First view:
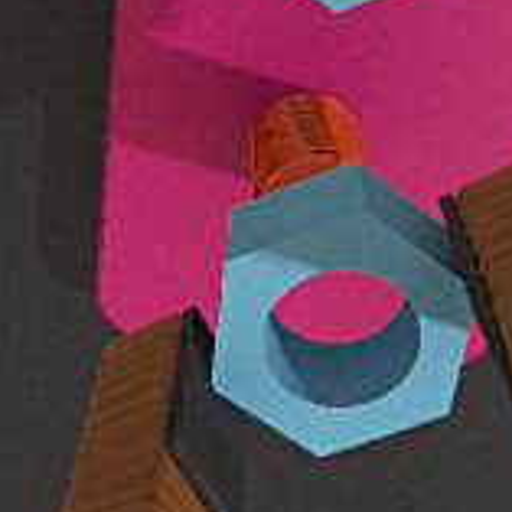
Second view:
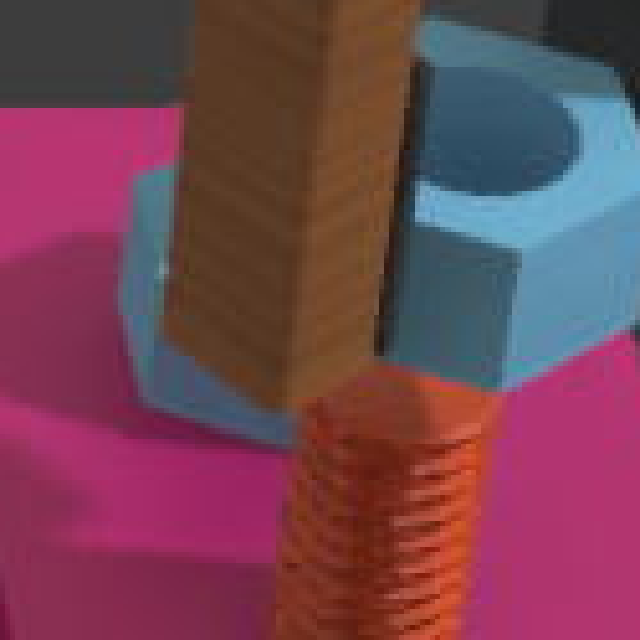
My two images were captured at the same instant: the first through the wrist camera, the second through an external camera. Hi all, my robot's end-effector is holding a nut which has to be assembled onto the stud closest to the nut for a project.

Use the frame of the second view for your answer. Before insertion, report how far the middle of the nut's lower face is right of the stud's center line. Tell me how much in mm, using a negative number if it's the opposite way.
3

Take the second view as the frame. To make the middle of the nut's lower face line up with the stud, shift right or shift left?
Left

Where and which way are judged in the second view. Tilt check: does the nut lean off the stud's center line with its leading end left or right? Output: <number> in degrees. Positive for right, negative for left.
1

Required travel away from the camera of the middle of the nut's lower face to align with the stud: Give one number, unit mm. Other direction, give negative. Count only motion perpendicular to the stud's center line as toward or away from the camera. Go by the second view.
2

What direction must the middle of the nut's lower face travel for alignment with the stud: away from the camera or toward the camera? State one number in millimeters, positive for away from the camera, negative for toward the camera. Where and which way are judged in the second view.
2
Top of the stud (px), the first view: (317, 217)
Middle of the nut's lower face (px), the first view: (336, 280)
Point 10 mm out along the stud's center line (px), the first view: (321, 244)
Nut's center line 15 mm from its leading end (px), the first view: (341, 333)
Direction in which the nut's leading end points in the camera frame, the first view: [0.05, -0.50, 0.87]
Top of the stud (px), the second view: (403, 377)
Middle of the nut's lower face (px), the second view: (453, 273)
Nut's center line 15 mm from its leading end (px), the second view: (472, 147)
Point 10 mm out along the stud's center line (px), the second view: (417, 296)
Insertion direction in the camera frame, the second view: [-0.12, 0.85, 0.51]
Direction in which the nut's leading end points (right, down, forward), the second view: [-0.10, 0.84, 0.53]
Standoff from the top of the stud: 15 mm
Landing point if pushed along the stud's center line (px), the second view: (432, 396)
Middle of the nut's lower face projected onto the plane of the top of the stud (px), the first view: (328, 236)
